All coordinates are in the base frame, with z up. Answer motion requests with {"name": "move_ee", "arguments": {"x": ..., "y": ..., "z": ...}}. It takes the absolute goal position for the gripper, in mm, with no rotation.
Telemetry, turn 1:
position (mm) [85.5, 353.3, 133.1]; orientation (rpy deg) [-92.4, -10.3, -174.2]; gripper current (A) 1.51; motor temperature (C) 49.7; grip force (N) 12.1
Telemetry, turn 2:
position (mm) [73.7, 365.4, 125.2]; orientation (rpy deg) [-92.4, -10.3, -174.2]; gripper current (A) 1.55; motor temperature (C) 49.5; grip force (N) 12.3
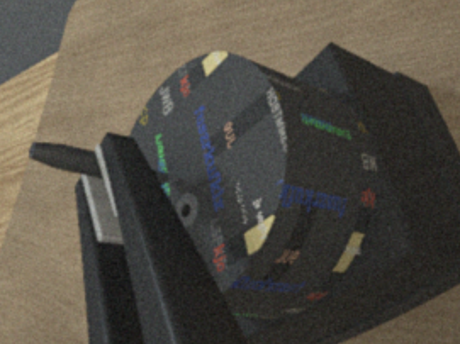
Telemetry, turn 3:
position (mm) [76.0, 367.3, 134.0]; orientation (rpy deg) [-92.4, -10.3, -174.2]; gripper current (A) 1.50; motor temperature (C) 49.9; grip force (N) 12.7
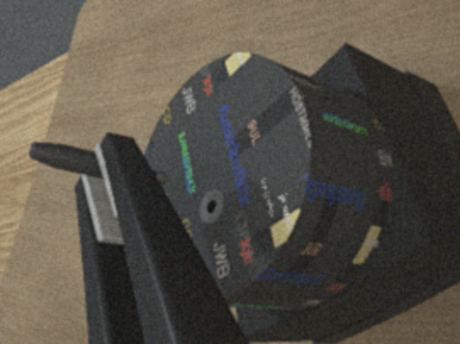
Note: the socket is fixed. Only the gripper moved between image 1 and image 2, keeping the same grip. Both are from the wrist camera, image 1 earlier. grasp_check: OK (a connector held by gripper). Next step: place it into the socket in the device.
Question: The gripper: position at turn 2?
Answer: [73.7, 365.4, 125.2]

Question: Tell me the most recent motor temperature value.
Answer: 49.9 C

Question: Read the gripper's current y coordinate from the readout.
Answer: 367.3 mm

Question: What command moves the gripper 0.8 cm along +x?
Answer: {"name": "move_ee", "arguments": {"x": 84.0, "y": 367.3, "z": 134.0}}
